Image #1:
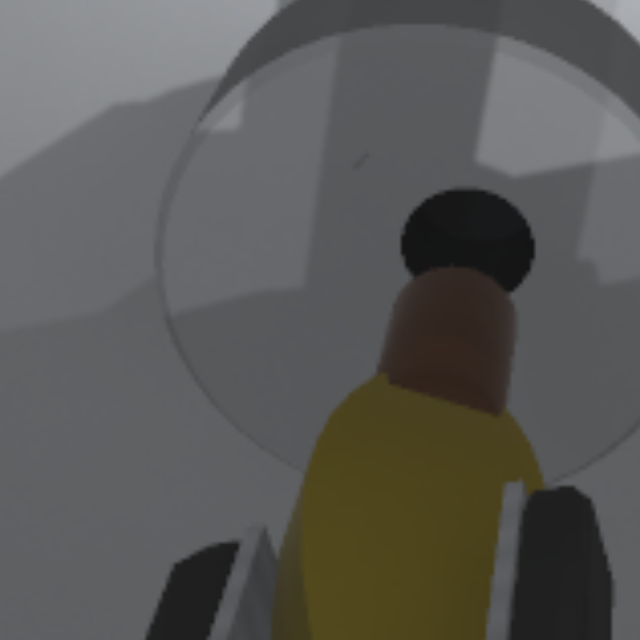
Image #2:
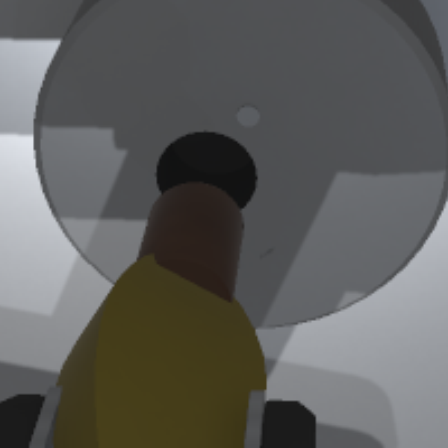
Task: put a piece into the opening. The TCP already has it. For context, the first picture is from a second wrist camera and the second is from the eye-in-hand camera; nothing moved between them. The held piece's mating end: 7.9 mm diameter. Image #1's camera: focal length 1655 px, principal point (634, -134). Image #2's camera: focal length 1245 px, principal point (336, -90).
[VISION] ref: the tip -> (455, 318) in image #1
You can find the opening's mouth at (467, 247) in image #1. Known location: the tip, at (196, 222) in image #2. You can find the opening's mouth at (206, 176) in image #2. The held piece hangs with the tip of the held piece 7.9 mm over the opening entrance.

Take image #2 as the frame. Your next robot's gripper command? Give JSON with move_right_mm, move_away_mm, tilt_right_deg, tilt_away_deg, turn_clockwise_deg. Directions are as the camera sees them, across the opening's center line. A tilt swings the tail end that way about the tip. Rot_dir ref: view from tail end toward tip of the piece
{"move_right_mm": 0.0, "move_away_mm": 0.3, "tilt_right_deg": 0, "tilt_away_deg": 0, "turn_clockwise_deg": 0}
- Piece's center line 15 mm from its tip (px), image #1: (423, 476)
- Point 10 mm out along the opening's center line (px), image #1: (450, 333)
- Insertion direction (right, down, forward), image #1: [0.01, -0.31, 0.95]
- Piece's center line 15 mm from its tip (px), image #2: (172, 338)
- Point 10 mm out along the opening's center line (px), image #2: (193, 240)
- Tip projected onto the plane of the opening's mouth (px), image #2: (206, 173)
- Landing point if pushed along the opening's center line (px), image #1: (468, 251)
